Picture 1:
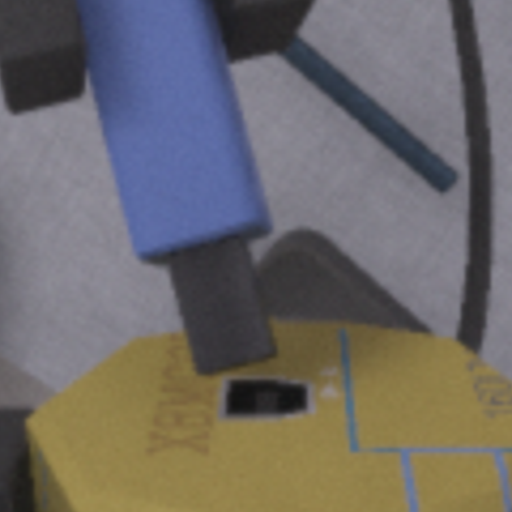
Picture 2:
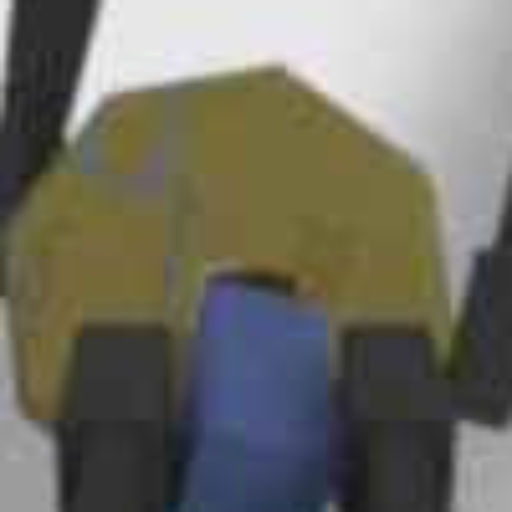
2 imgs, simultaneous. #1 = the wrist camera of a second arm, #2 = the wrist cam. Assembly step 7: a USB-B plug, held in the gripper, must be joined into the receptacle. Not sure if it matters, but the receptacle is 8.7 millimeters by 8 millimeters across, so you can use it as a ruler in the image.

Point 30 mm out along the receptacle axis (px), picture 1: (265, 98)
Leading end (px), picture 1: (240, 366)
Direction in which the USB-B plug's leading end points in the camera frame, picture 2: [0.00, -0.37, 0.93]
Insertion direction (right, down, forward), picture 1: [0.00, 0.92, 0.38]
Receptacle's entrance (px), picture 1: (267, 398)
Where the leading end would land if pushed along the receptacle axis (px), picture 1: (240, 403)
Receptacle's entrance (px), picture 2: (234, 309)
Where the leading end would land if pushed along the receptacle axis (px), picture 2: (259, 305)
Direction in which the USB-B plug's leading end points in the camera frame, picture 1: [0.26, 0.96, -0.03]
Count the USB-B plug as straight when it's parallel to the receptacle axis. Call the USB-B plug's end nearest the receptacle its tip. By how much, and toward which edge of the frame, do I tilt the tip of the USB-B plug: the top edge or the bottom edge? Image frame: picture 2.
27° toward the bottom edge
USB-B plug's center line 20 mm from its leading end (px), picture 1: (186, 169)
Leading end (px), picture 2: (253, 302)
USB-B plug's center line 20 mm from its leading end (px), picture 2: (253, 378)
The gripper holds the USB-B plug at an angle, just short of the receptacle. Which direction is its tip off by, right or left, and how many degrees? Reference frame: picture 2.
Left, 9 degrees
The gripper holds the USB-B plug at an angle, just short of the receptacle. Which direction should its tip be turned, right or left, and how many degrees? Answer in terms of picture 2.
Right, 9 degrees
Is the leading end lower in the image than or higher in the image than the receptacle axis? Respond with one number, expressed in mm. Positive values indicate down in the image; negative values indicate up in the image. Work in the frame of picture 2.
-0.4
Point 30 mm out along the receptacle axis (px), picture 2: (175, 277)
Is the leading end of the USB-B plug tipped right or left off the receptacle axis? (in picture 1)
Right
